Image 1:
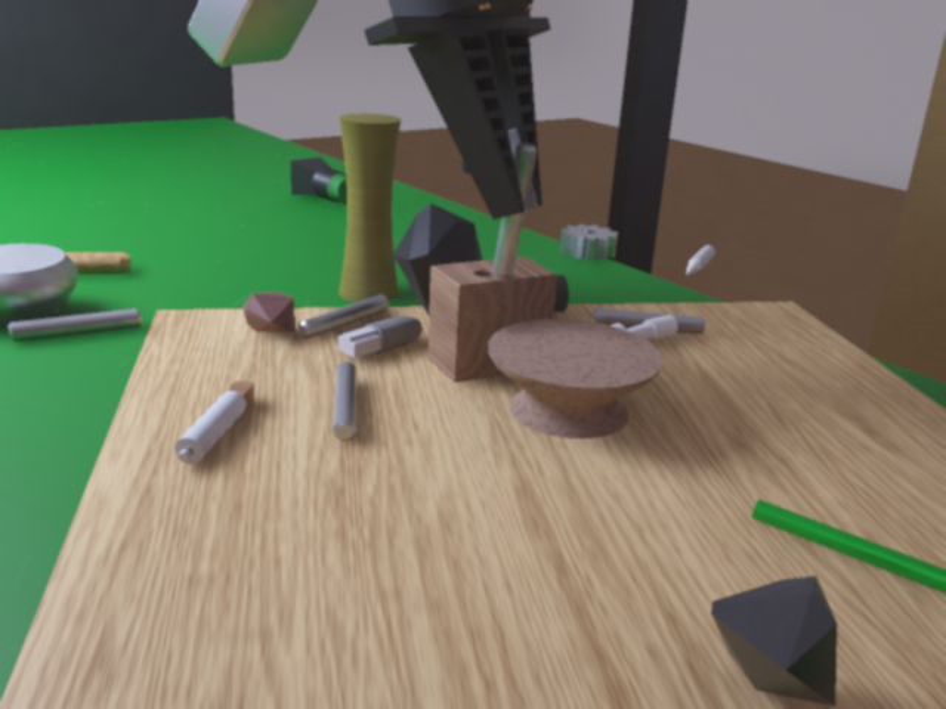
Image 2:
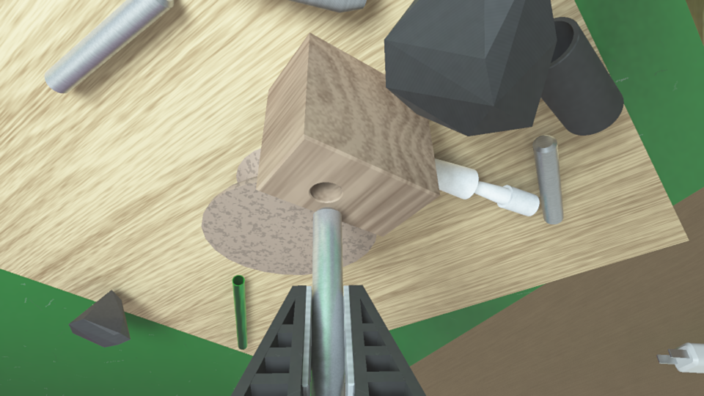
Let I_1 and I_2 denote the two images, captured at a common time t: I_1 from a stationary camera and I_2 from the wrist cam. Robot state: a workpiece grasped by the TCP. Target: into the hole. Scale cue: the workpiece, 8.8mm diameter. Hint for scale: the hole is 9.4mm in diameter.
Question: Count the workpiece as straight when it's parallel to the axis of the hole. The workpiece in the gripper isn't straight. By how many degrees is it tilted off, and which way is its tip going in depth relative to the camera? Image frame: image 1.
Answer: 2°, tip away from the camera

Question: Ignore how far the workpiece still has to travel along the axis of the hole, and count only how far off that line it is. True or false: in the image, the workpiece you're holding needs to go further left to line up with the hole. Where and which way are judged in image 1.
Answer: True

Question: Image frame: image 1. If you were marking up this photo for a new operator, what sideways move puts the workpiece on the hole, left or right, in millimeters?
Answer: Left, 7.3 mm

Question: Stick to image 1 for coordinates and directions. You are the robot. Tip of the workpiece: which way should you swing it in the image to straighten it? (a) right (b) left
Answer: a

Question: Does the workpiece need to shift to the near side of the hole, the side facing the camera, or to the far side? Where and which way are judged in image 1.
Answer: far

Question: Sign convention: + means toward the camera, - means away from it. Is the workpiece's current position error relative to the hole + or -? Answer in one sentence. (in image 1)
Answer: The error is +.

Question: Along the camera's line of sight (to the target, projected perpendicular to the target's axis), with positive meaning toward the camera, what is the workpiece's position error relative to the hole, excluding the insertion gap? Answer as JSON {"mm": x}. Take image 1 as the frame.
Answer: {"mm": 3.5}
